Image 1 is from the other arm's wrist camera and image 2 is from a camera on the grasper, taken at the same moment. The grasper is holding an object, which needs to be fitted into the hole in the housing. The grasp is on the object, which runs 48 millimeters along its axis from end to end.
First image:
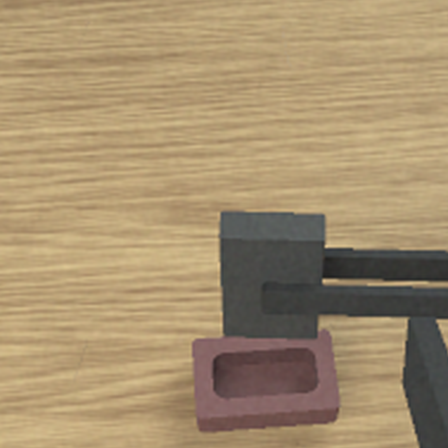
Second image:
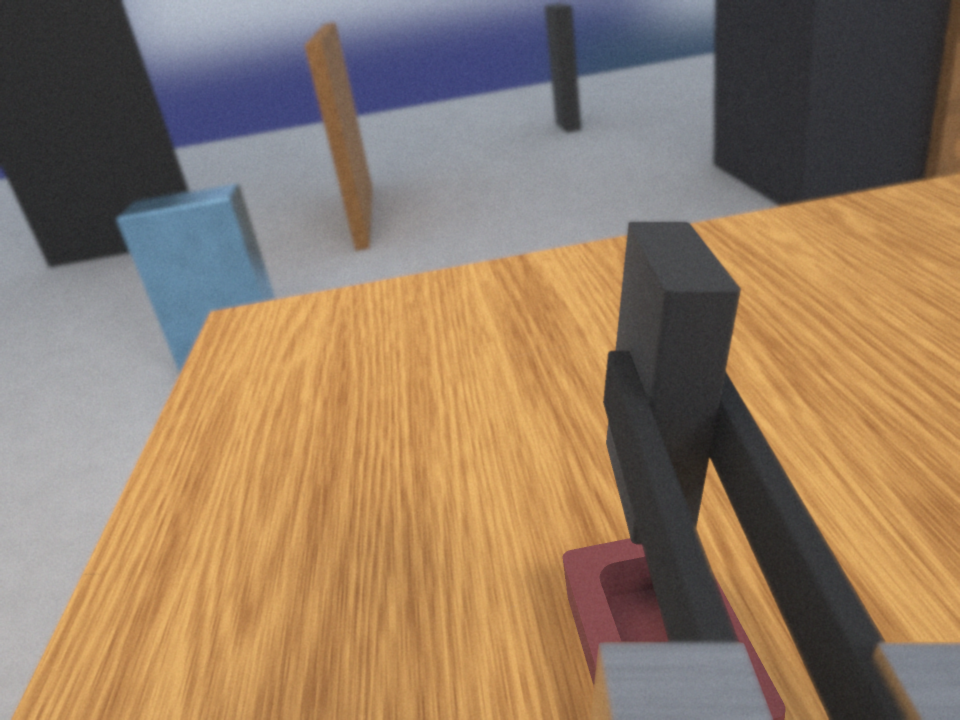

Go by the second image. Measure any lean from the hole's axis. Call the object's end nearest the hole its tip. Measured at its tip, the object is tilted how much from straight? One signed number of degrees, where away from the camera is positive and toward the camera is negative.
-2°

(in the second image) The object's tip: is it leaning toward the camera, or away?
toward

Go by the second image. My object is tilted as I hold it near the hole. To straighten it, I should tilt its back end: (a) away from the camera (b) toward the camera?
b

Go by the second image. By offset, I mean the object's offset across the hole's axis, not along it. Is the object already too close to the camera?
Yes

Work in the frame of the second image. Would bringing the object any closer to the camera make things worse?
Yes

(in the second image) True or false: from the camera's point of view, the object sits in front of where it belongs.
True

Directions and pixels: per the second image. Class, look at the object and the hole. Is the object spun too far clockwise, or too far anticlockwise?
clockwise

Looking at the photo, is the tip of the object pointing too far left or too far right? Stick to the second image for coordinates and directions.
It's pointing too far left.

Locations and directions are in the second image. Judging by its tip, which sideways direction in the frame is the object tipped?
Left

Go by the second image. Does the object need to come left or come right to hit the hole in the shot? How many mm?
Right, 2 mm

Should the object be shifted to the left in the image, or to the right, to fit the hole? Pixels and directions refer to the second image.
It should be shifted to the right.
